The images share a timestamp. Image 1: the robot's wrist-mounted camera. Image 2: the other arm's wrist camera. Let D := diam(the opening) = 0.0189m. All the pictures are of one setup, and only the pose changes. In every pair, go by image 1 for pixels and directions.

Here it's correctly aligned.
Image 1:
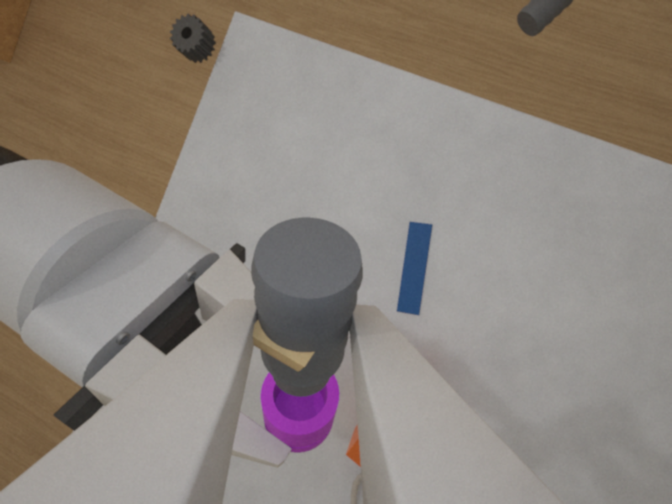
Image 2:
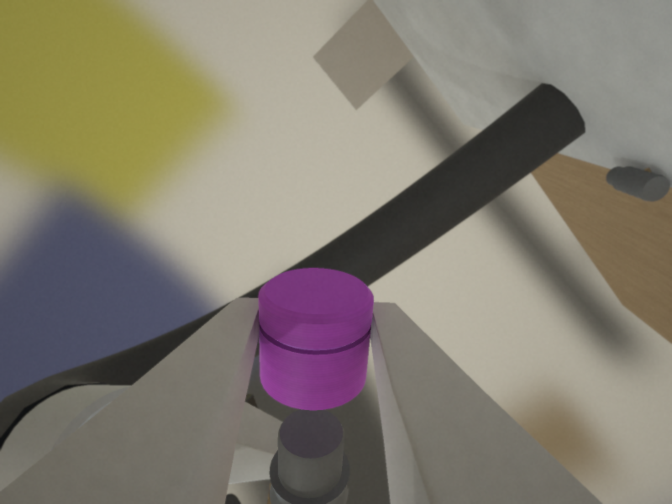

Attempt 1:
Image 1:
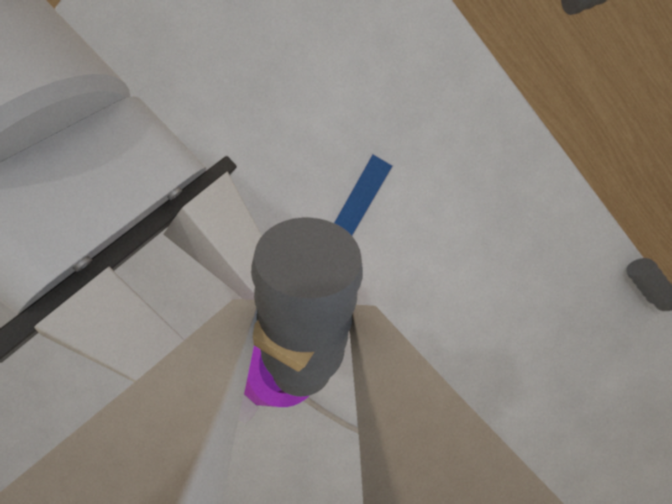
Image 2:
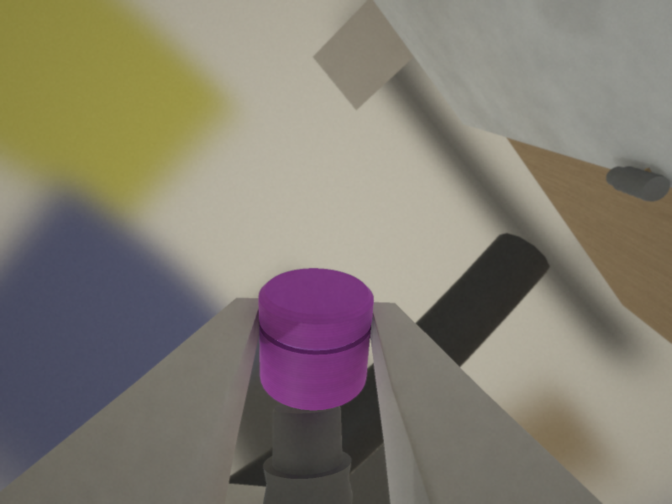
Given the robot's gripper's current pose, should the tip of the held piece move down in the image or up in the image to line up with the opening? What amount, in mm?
2 mm up
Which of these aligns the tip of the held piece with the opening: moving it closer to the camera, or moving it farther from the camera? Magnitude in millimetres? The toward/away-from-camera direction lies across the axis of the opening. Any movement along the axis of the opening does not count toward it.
0 mm
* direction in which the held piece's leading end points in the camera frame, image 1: [-0.10, 0.66, 0.75]

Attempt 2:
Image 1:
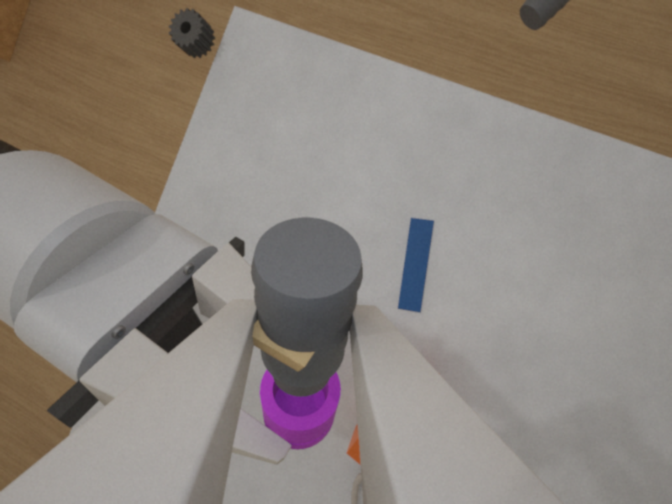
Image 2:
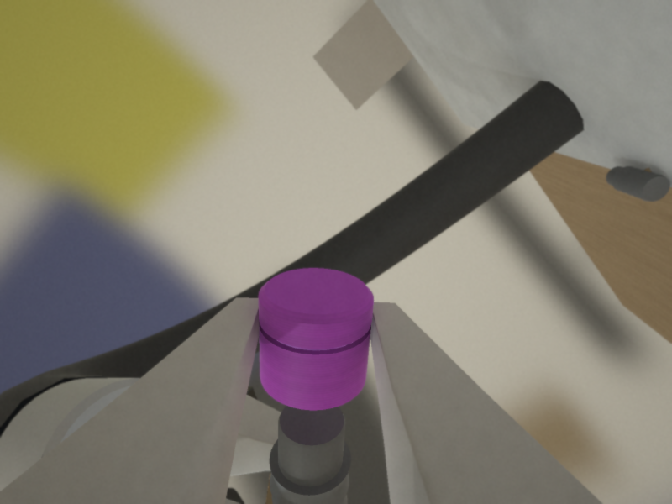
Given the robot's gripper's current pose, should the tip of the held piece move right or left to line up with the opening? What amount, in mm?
0 mm
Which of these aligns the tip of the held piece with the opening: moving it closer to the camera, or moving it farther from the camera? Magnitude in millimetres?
0 mm
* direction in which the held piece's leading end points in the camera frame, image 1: [-0.10, 0.66, 0.75]
